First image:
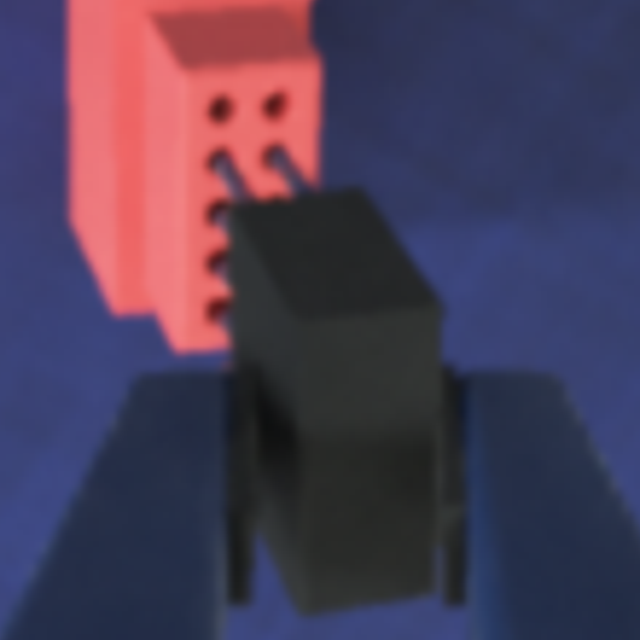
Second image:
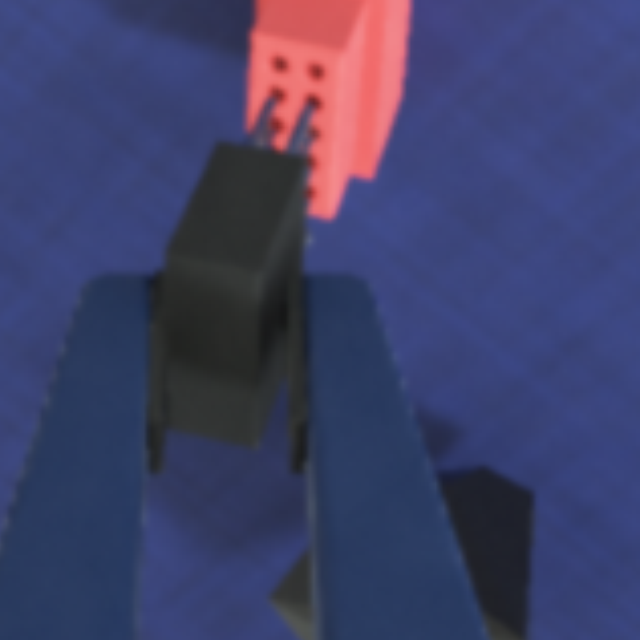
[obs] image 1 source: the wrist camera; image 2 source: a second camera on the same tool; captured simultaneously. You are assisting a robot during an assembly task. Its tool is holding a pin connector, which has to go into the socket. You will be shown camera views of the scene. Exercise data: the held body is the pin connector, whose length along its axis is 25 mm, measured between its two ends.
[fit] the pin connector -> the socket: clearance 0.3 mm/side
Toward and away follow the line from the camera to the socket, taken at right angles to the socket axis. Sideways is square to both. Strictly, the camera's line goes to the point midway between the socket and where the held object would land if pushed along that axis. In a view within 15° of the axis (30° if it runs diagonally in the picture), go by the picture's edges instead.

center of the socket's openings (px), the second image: (291, 129)
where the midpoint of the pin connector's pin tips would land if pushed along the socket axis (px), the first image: (229, 221)
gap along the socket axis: 6.5 mm
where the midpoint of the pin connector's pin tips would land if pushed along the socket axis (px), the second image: (304, 127)
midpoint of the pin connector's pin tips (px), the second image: (287, 168)
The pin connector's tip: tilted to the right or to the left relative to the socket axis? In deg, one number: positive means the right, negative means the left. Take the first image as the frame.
0
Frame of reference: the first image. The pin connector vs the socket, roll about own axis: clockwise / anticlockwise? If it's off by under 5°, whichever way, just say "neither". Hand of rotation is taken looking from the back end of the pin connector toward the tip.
neither
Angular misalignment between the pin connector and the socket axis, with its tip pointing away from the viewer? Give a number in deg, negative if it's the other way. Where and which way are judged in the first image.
0
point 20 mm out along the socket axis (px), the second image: (234, 265)
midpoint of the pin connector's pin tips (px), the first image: (255, 266)
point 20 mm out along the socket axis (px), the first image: (335, 356)
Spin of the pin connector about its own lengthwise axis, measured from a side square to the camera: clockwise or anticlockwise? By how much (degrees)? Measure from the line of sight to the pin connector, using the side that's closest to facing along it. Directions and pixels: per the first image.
26° clockwise
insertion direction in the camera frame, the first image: [-0.27, -0.50, 0.82]
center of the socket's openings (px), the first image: (249, 211)
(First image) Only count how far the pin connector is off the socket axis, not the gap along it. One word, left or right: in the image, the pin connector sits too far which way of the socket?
left
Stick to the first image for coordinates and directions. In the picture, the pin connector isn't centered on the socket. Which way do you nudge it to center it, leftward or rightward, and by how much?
Rightward, 1.4 mm
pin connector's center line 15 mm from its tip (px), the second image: (244, 274)
